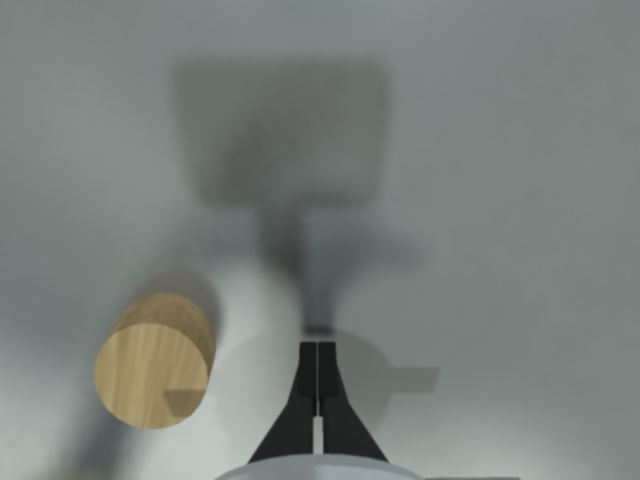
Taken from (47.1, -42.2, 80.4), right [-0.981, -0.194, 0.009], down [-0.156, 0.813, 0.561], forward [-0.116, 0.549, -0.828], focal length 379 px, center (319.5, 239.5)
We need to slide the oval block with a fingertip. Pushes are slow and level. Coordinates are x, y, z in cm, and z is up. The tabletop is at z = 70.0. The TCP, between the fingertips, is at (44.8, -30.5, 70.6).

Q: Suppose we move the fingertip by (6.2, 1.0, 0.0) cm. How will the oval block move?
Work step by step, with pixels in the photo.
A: The push goes from (317, 352) to (154, 349).
In the photo, it goes mostly left.
The center of mass is at (157, 366).
The push's line passes above the center of mass.
Pushing left, above the center of mass, turns it counterclockwise.
Answer: It slides, and turns counterclockwise by about 25° (seen from above).

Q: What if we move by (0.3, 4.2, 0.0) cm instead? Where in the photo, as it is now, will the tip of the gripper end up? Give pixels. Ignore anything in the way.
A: (293, 411)

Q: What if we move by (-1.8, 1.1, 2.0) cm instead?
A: (360, 421)

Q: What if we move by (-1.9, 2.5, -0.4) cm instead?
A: (349, 386)
